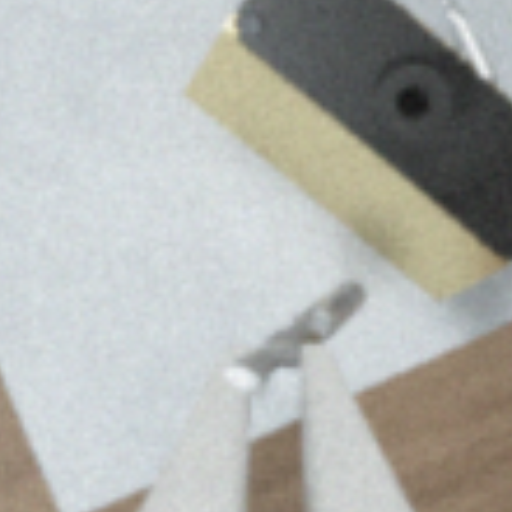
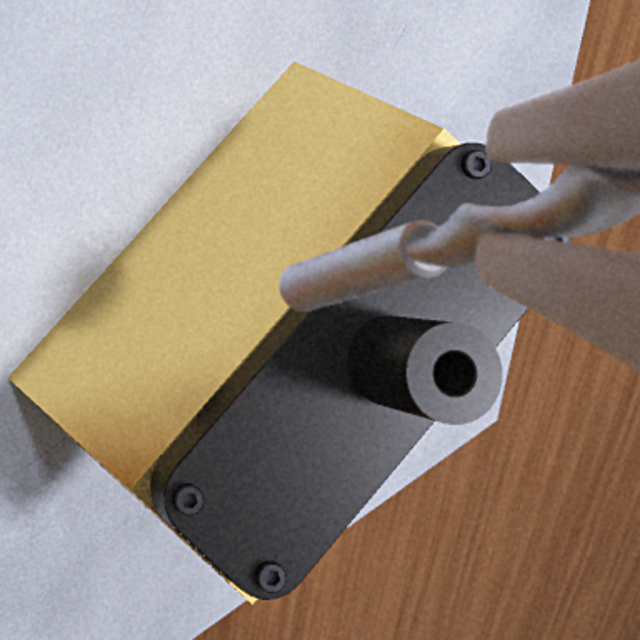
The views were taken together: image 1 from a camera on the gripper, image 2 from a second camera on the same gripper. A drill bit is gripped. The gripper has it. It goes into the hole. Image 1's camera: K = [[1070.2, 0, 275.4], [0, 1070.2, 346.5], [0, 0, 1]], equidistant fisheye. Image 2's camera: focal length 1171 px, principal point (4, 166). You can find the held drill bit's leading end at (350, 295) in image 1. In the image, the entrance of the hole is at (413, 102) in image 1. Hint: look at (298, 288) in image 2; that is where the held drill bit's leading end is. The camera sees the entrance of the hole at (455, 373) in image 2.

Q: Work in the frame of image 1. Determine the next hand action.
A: Tilt the drill bit's back end 11 degrees to the right and 7 degrees toward the bottom of the picture, pivoting on its leading end. Shift the drill bit 12.3 mm to the right and 37.3 mm toward the top of the picture. Then slide it straight in.
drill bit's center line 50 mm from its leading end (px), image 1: (285, 349)
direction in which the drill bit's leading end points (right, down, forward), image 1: [0.28, -0.22, 0.93]
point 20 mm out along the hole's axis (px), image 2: (521, 386)
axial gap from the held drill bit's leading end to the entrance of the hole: 24.0 mm
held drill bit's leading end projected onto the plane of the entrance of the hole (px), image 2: (244, 284)
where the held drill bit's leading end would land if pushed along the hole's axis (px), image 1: (353, 264)

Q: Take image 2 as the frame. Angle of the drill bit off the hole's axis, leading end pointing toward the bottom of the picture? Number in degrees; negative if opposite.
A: 11

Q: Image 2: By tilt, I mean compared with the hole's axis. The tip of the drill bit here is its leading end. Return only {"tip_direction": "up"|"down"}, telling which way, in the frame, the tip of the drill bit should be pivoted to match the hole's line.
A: {"tip_direction": "up"}

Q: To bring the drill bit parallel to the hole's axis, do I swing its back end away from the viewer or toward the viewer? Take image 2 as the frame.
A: toward

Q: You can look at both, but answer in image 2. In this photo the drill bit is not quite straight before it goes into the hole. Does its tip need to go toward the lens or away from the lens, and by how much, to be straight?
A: Away from the lens, 6°
